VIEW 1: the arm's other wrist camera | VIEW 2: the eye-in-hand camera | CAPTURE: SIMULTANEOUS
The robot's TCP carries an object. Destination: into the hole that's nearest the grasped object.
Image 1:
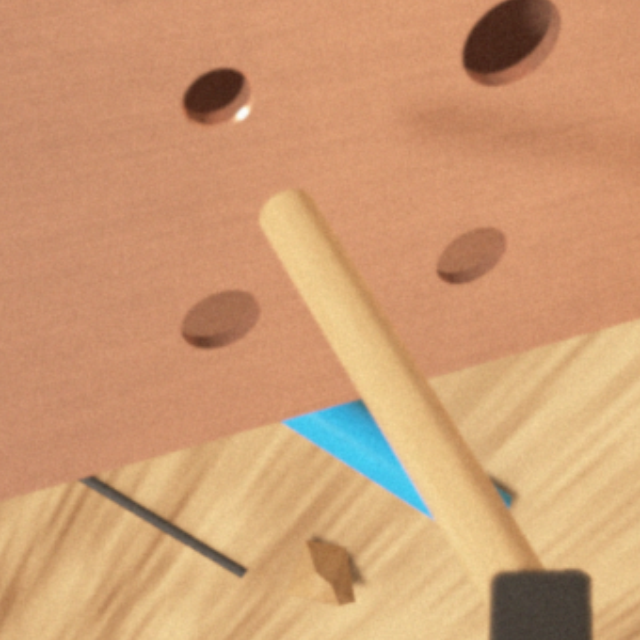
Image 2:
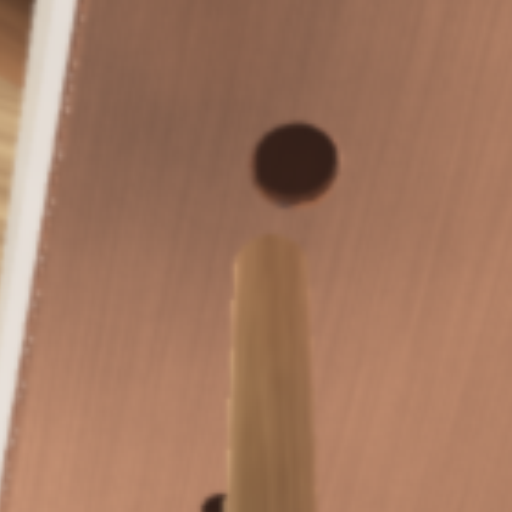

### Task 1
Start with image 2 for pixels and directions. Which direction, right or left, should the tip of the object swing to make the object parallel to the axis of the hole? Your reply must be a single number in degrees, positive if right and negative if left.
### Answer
-4
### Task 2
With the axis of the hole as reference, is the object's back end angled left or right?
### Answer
Left
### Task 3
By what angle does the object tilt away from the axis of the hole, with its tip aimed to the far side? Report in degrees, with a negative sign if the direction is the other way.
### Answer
2
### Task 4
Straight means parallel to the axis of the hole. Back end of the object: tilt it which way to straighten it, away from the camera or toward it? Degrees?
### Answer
Away from the camera, 2°
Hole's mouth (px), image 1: [218, 99]
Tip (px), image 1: [287, 213]
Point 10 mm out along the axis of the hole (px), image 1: [254, 165]
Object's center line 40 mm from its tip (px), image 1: [474, 519]
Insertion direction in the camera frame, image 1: [-0.45, -0.79, 0.41]
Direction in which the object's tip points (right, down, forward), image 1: [-0.47, -0.75, 0.47]
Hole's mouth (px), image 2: [296, 165]
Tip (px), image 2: [271, 269]
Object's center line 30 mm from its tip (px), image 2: [271, 458]
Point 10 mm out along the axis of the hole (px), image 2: [306, 213]
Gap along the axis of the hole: 20.4 mm
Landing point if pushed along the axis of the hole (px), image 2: [254, 167]
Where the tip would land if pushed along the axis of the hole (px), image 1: [211, 73]
